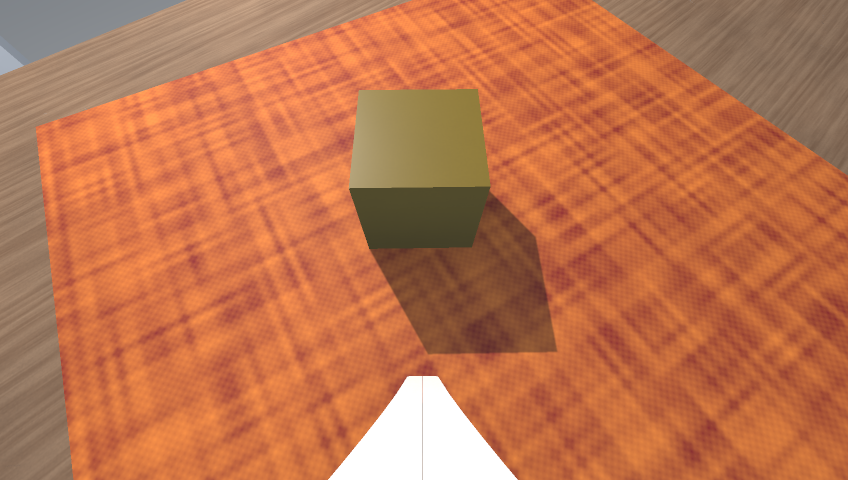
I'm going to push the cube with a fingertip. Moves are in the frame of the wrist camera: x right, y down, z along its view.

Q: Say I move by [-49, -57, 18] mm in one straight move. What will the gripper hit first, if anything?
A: Nothing

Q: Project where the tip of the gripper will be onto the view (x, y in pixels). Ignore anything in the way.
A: [291, 208]
